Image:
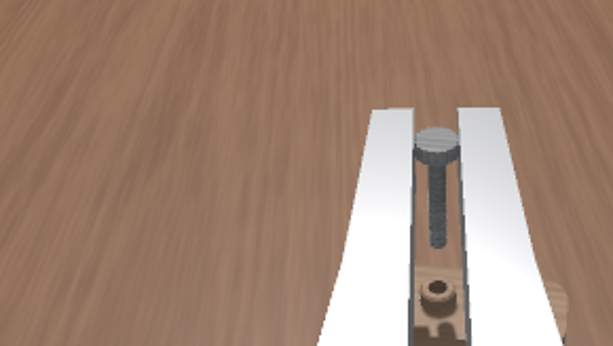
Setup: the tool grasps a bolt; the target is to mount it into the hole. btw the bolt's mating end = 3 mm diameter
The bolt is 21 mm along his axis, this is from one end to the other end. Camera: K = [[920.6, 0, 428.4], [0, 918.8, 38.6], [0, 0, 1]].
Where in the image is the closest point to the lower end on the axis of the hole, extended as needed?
[437, 244]

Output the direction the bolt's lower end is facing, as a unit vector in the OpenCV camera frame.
[0.02, 0.89, 0.46]

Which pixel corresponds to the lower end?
[438, 243]

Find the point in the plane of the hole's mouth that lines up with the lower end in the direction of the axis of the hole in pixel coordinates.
[438, 287]

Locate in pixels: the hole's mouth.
[437, 287]

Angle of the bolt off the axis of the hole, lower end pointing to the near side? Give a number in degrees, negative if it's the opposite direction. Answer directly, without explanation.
0

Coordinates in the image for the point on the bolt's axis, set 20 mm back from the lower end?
[436, 144]
